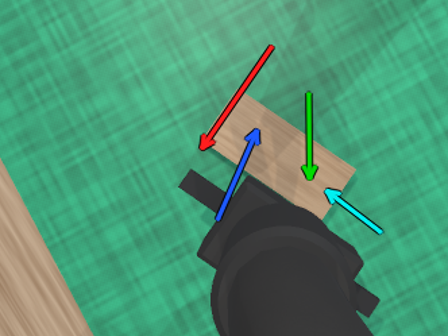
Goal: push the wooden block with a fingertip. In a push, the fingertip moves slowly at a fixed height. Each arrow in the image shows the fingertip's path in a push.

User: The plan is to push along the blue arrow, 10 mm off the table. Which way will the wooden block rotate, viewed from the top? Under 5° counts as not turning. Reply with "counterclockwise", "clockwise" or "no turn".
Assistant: clockwise
